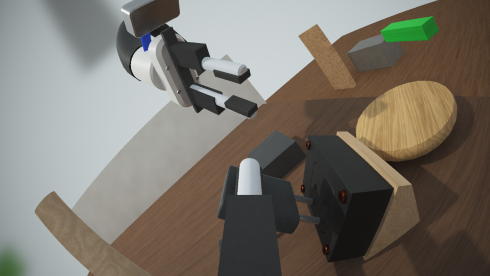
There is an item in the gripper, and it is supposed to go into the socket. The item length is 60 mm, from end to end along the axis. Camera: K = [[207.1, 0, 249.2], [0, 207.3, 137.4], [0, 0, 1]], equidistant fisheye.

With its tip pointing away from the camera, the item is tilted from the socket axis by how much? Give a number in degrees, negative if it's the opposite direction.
11.0

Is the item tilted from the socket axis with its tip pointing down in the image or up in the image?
down

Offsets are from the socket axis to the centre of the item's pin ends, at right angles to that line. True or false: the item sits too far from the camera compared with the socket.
True

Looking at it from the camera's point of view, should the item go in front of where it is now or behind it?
front

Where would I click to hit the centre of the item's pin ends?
(315, 210)

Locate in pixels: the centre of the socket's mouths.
(319, 196)

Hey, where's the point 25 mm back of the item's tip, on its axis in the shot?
(279, 203)

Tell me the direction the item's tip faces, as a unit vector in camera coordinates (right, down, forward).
[0.95, 0.29, 0.10]

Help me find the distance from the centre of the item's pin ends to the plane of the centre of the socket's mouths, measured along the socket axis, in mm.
1

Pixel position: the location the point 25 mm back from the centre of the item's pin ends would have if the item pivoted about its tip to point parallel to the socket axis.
(277, 212)

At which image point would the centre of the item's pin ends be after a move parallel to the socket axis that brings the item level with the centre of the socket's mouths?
(316, 210)
